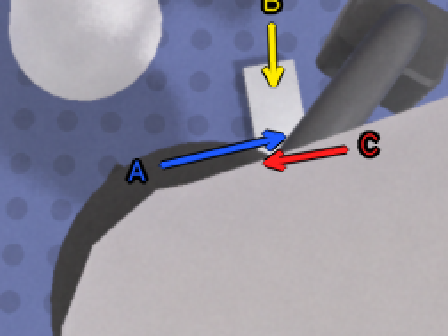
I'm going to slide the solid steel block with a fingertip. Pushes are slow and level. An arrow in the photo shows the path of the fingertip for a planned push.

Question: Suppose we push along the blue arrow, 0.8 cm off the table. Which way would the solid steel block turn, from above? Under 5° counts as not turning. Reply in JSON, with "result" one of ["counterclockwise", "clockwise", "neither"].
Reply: {"result": "counterclockwise"}
